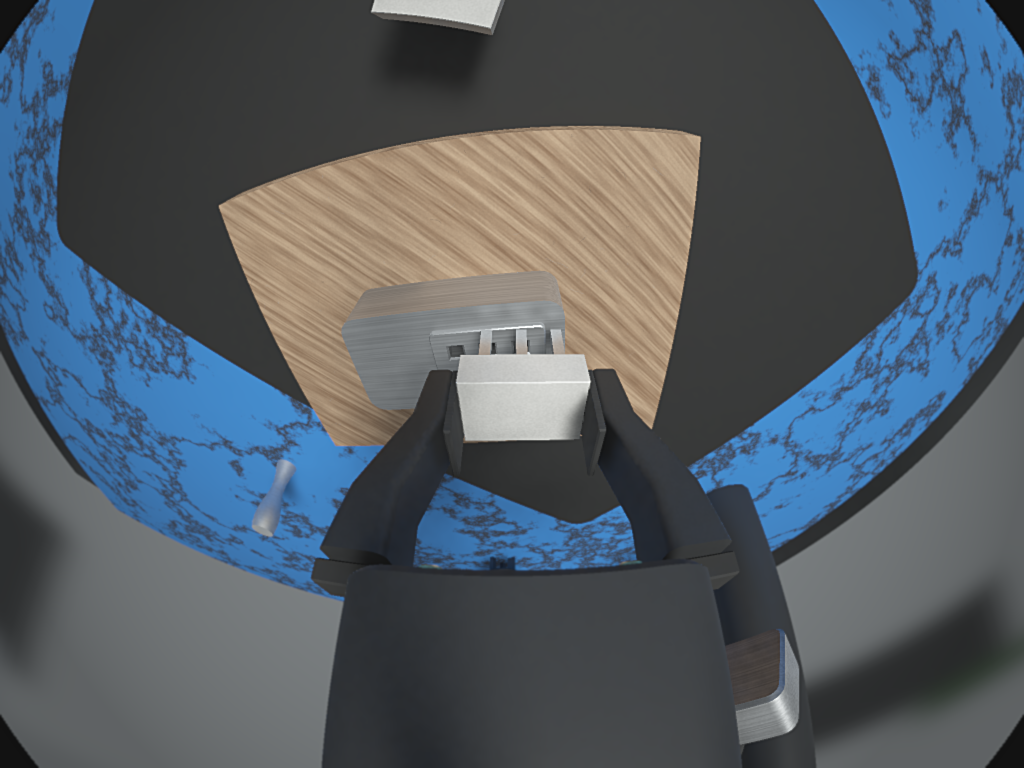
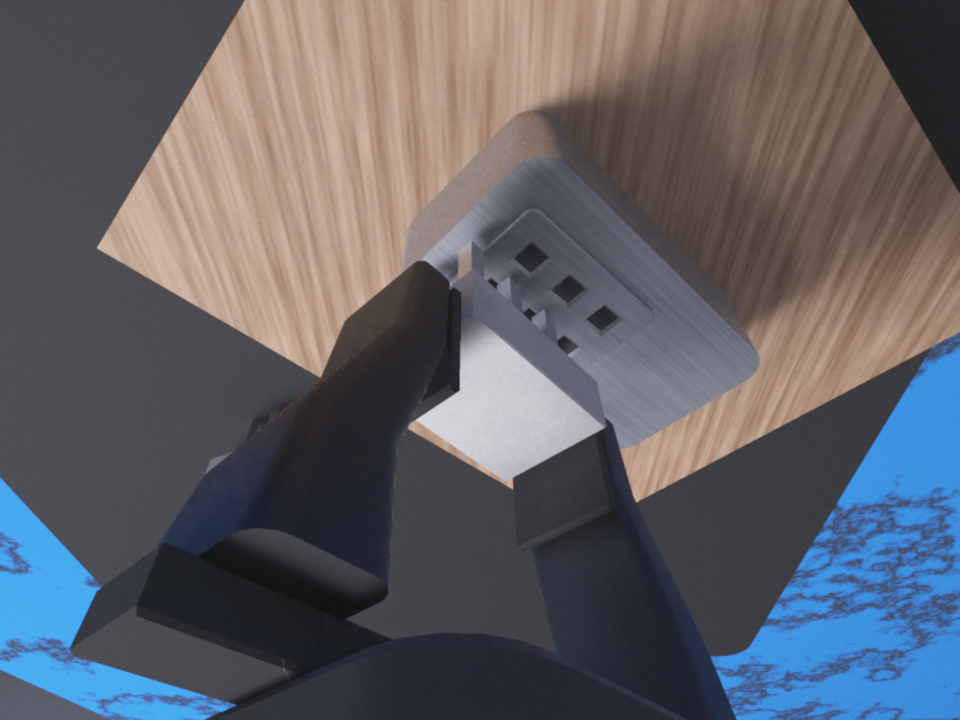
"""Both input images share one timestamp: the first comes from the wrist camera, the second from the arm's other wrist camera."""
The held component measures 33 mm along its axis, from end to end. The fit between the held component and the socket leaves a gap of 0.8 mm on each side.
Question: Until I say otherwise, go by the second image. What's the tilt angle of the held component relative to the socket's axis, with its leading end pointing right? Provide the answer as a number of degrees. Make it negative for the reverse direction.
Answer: 0
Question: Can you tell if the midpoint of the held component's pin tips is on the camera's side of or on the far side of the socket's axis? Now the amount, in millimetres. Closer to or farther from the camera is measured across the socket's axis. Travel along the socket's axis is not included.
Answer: Camera's side, 5 mm
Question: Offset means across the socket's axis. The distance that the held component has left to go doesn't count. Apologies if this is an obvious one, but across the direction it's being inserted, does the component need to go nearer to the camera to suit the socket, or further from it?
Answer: further
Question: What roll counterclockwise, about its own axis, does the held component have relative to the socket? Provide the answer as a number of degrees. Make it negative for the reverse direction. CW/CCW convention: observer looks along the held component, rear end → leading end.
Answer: -4
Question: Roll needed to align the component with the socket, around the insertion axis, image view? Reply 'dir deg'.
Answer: ccw 4
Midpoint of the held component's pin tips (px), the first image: [520, 347]
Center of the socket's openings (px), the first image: [490, 362]
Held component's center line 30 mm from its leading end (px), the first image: [522, 407]
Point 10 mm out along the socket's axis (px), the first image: [489, 380]
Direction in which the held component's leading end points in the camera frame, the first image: [0.00, -0.67, 0.74]
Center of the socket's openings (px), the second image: [548, 307]
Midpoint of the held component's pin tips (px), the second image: [487, 301]
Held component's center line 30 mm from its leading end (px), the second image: [491, 398]
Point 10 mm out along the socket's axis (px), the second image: [552, 335]
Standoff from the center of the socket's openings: 1 mm
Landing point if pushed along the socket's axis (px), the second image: [487, 297]
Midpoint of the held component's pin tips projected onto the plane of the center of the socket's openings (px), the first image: [520, 344]
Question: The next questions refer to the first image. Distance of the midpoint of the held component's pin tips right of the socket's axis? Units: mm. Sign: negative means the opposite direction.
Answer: 11
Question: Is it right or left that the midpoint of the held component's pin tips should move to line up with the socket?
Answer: Left
